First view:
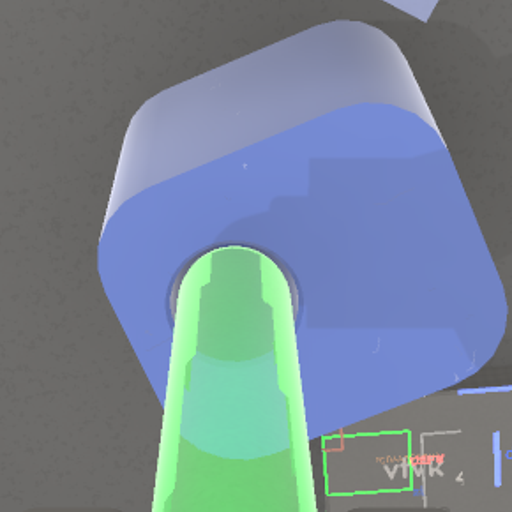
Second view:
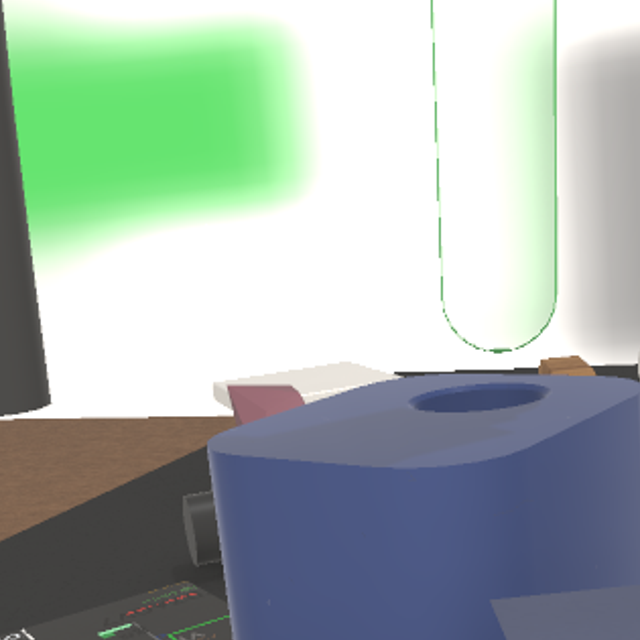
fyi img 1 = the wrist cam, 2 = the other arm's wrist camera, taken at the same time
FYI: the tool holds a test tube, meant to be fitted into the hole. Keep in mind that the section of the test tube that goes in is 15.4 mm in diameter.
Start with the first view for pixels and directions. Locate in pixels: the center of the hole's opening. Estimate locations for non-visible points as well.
[234, 305]

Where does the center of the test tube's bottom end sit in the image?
[234, 286]

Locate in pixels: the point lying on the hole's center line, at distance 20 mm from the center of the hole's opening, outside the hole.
[234, 364]

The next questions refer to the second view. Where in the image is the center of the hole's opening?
[478, 396]

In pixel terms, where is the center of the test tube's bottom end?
[499, 350]

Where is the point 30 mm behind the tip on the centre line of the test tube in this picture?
[495, 120]

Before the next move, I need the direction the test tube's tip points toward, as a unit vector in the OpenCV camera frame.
[0.07, 0.95, 0.29]

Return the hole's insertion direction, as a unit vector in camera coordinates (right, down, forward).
[0.11, 0.97, 0.22]

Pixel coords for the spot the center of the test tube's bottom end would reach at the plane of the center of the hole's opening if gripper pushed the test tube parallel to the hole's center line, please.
[503, 401]

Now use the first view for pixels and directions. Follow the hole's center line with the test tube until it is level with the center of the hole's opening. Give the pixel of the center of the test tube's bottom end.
[234, 267]

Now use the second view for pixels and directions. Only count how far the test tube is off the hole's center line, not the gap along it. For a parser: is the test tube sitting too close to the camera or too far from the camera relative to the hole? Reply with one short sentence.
It is too close to the camera.

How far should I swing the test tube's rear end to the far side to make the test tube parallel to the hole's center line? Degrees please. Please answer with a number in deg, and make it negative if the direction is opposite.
4

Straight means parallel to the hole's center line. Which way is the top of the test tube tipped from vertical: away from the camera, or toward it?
toward

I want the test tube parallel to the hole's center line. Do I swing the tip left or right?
Right

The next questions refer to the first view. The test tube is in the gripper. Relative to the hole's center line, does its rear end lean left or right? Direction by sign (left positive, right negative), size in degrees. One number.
0

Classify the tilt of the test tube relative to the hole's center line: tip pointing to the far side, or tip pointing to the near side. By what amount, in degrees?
Far side, 5°

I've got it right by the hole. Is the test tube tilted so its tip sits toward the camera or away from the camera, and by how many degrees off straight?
Tip away from the camera, 5°
